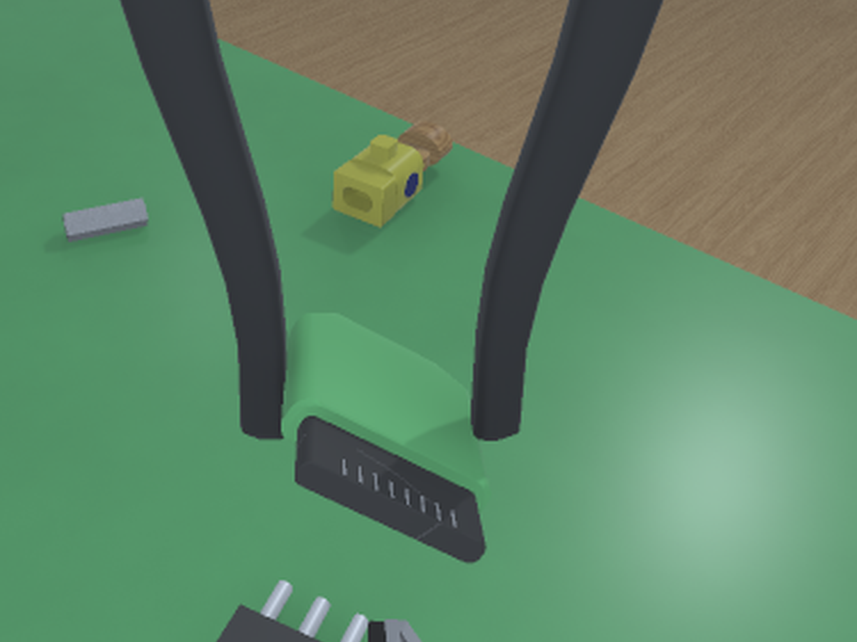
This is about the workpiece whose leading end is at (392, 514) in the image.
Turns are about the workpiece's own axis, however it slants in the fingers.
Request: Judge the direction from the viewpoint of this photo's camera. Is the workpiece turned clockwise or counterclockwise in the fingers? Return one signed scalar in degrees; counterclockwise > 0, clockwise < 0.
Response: -29.8

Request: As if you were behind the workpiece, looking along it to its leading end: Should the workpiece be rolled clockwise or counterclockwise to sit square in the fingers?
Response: Clockwise

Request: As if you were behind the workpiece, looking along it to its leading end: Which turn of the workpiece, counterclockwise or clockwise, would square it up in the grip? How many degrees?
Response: 29.8 deg clockwise

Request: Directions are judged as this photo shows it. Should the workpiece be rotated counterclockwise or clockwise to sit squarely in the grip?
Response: Counterclockwise
